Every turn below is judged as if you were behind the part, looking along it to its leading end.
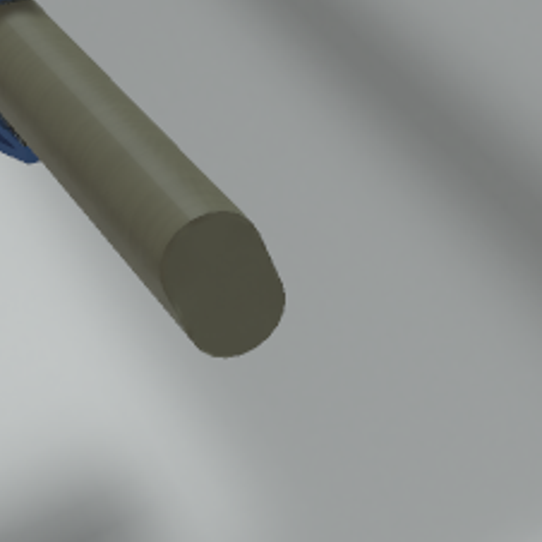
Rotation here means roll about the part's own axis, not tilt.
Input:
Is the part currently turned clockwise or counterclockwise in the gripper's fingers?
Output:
Clockwise
